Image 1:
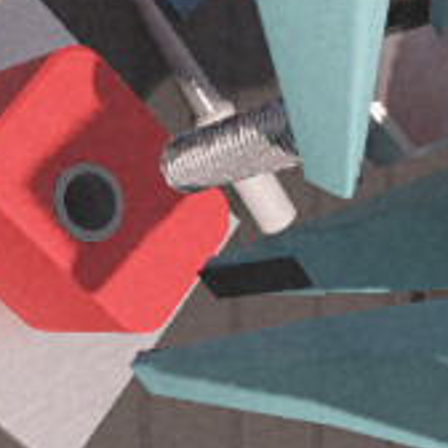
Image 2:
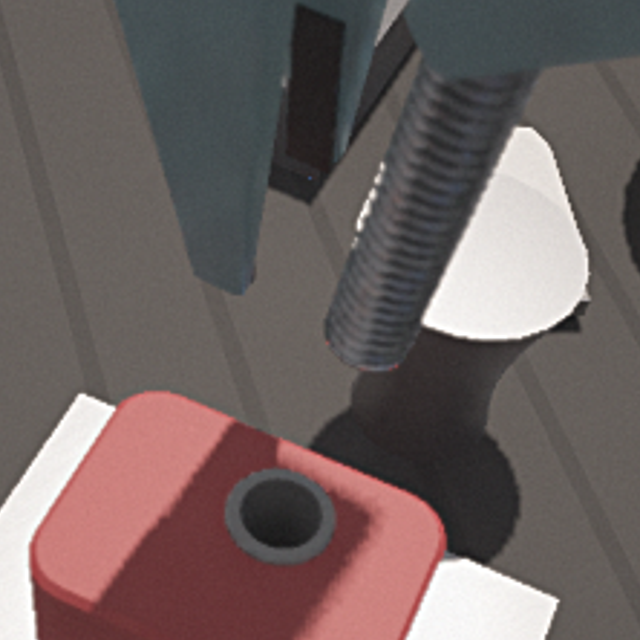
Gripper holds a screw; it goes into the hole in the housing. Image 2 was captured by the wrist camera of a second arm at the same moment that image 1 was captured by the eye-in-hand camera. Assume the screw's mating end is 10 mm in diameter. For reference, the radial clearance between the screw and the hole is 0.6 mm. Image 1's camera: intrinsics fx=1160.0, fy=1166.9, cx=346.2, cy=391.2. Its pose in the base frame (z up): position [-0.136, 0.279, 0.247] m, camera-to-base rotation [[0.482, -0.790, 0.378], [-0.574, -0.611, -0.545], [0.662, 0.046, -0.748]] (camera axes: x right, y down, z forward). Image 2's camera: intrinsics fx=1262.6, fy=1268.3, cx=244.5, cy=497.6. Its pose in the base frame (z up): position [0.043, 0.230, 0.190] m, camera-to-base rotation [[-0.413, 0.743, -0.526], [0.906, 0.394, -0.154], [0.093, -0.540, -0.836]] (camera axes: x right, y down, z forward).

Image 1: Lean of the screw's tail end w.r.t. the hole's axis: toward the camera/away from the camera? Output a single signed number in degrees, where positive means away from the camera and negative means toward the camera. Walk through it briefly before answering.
Leading end at [186, 164]
50 mm back along its center line: [377, 101]
If it were straight, that would be at [399, 126]
The difference has a component of 16.2 px toward the camera
At about 5.51 px/mm, that's 16.2 / 5.51 = 2.9 mm
Its tail end leans asin(2.9 / 50) = 3° that way, so its leading end points away from the camera
So: -3
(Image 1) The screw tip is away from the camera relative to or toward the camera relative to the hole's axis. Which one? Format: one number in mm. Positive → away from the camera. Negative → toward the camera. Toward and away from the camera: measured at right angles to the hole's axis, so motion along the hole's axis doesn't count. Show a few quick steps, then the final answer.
Image 1: leading end at [186, 164], hole at [90, 201]
Image 2: leading end at [366, 337], hole at [281, 513]
Let g be the gap along the axis, d the offset away from image 1's camera, and s the offset downward in image 1
s ≈ -3.6 mm
In image 1 it looks 16.2 mm out along the axis: 0.49 g + 0.87 d + 0.01 s = 16.2
In image 2 it looks 20.6 mm out along the axis: 0.54 g - 0.53 d + 0.65 s = 20.6
Solving: g = 39.2 mm, d = -3.4 mm
So: -3.4
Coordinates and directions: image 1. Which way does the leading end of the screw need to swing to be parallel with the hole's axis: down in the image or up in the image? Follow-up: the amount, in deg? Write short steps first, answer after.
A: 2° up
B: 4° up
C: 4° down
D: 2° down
Leading end at [186, 164]
50 mm back along its center line: [377, 101]
If it were straight, that would be at [399, 126]
The difference has a component of 27.8 px up in the image
At about 7.93 px/mm, that's 27.8 / 7.93 = 3.5 mm
Its tail end leans asin(3.5 / 50) = 4° that way, so its leading end points down in the image
So: B
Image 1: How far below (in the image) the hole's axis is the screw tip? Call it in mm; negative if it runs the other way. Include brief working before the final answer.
Leading end at [186, 164], hole at [90, 201]
Gap along the axis ≈ 38.9 mm
Pushed straight in, it lands at [70, 185]
Its miss has a component of 19.6 px up in the image
Scale that way ≈ 5.42 px/mm
Offset = 19.6 / 5.42 = 3.6 mm
So: -3.6
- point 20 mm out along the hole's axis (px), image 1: [146, 193]
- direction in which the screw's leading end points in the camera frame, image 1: [-0.60, 0.01, 0.80]
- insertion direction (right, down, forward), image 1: [-0.66, -0.05, 0.75]
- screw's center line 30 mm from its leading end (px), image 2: [453, 129]
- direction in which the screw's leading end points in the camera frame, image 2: [-0.18, 0.51, 0.84]
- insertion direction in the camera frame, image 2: [-0.09, 0.54, 0.84]
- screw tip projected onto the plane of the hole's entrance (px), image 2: [316, 525]
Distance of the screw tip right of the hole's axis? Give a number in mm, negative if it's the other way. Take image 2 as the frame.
4.9
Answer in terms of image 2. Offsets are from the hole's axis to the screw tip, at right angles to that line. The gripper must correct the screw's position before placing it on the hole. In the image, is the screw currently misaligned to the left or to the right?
To the right
